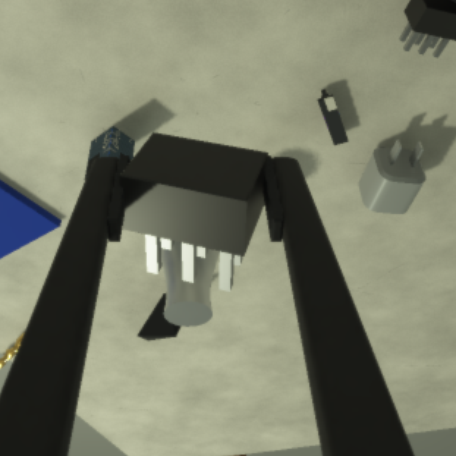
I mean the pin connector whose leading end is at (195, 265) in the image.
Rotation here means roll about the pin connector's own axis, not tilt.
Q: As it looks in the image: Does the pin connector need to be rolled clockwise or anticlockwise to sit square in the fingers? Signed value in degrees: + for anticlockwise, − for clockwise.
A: 19

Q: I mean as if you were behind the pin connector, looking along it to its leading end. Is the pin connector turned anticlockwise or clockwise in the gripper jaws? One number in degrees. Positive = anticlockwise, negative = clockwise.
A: -19

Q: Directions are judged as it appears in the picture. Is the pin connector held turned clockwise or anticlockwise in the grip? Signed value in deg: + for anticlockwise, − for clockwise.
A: -19

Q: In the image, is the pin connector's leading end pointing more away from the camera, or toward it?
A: Away

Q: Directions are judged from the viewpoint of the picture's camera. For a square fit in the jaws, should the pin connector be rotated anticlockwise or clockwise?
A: Anticlockwise
